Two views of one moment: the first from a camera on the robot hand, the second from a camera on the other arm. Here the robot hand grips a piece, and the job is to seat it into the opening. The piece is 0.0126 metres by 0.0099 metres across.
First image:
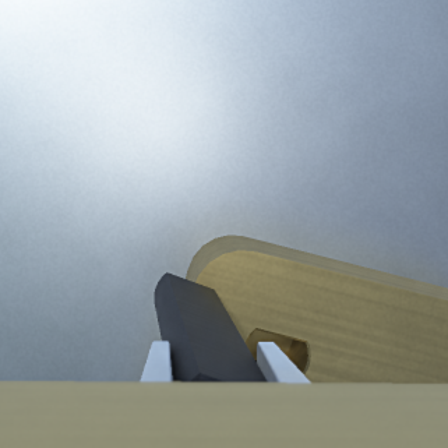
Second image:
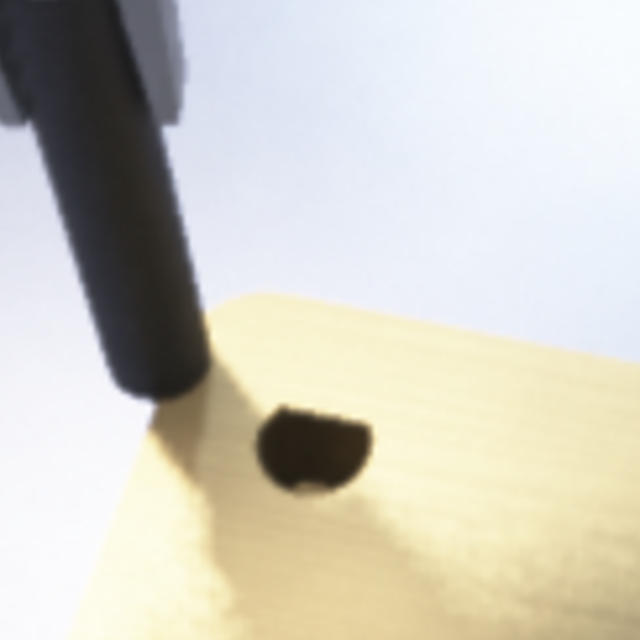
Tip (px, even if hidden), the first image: [184, 297]
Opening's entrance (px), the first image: [277, 354]
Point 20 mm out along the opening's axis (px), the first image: [292, 383]
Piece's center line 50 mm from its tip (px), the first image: [209, 361]
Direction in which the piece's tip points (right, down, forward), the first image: [-0.04, 0.06, 1.00]
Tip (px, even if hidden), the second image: [160, 359]
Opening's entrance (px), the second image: [314, 443]
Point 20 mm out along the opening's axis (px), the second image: [293, 358]
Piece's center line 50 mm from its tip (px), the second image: [93, 110]
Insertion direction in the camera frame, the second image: [-0.02, 0.52, 0.85]
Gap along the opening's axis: 0.4 mm
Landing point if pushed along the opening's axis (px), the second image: [160, 360]
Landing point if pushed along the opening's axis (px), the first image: [184, 296]
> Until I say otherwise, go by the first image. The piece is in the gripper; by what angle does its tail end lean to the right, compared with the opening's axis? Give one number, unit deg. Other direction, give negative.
2.1
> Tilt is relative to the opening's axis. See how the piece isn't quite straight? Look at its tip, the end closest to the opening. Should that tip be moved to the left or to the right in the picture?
Right
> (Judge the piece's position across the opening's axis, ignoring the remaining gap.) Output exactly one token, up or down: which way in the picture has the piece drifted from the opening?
up
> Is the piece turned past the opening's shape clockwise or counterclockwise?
clockwise
